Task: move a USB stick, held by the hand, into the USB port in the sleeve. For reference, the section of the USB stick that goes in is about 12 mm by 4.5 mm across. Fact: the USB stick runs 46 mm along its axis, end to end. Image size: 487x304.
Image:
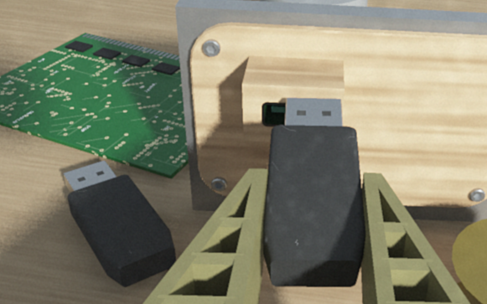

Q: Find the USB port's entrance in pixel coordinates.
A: (292, 115)

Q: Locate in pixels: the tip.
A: (313, 105)

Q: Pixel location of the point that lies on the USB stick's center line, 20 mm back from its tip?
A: (313, 166)

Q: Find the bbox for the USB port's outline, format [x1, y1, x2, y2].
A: [264, 104, 321, 126]

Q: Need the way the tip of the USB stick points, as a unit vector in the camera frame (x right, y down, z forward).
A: [-0.03, -0.63, 0.78]

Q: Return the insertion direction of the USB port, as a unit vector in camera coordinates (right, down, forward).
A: [0.00, -0.54, 0.84]

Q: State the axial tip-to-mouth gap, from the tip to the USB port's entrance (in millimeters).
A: 1.6

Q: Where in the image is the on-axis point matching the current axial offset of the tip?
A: (292, 119)

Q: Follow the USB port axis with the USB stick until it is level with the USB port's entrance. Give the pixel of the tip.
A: (313, 102)

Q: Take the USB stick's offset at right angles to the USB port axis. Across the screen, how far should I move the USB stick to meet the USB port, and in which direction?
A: 4.5 mm to the left

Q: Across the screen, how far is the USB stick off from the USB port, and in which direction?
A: 4.5 mm to the right

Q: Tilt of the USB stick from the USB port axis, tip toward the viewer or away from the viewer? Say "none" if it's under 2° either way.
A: Toward

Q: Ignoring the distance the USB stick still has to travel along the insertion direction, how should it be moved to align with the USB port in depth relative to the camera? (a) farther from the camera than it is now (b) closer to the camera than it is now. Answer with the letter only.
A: a

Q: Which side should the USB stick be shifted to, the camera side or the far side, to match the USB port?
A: The far side, 3.8 mm.

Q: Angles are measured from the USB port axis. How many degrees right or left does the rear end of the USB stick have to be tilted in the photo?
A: 2° left.

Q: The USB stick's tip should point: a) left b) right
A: b

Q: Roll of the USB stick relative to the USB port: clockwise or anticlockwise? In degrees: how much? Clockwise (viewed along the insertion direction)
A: 1° anticlockwise

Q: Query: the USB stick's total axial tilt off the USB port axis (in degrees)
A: 6
